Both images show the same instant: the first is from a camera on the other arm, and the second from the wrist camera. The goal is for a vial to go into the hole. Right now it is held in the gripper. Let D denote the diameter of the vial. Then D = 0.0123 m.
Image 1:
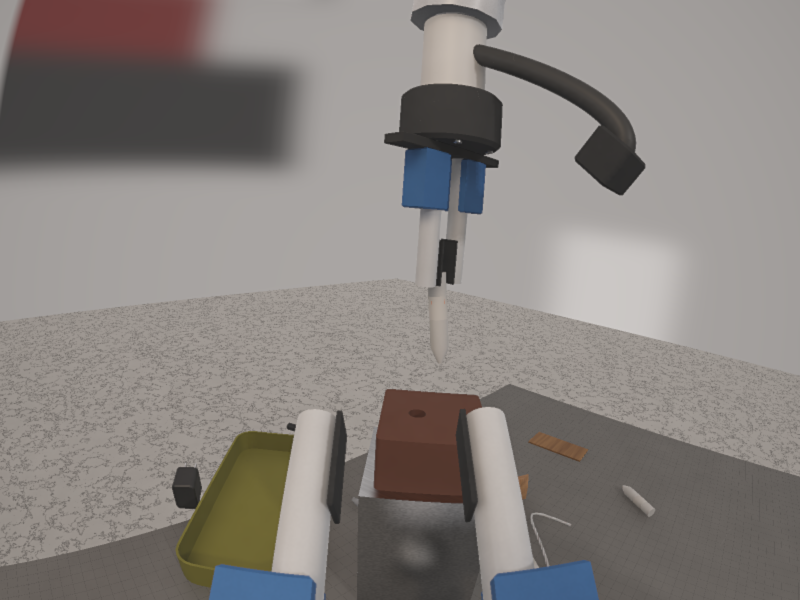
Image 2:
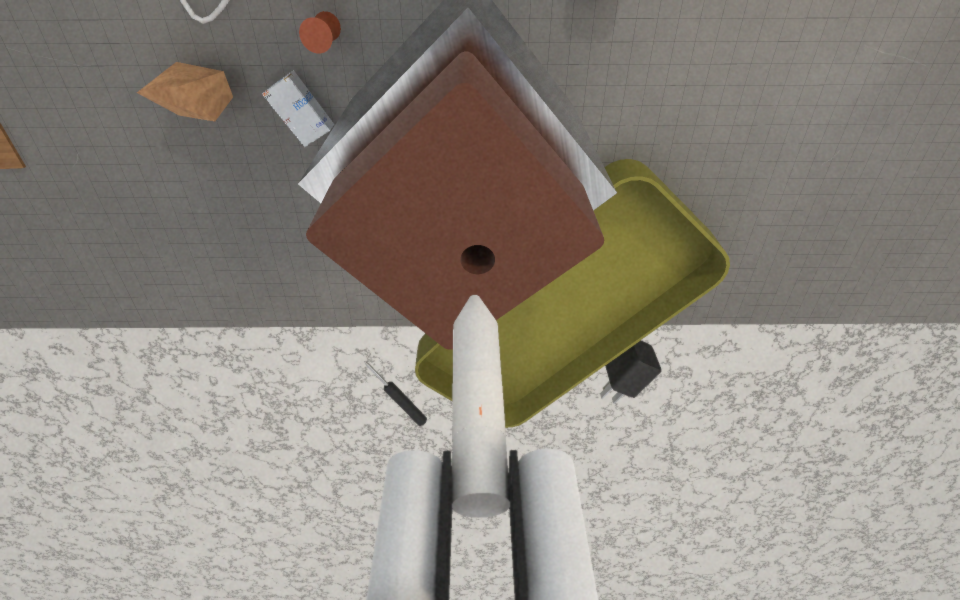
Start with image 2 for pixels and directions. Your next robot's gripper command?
Swing the vial's rear end 9 deg towards the camera, pivoting on its tip. Shift the vial 1.1 mm right and 15.1 mm away from the camera. Then push it straight in.
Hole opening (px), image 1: [417, 413]
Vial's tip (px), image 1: [440, 363]
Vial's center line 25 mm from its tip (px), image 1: [438, 326]
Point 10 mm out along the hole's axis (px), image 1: [418, 401]
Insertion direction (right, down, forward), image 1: [-0.07, 0.98, 0.21]
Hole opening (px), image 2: [477, 259]
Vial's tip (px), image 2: [474, 298]
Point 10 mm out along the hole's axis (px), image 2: [477, 274]
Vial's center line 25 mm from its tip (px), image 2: [476, 367]
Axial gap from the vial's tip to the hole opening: 44.7 mm
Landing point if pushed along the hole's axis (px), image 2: [474, 224]
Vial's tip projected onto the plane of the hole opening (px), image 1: [433, 420]
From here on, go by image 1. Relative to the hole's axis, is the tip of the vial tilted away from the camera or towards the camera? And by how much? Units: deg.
4 deg towards
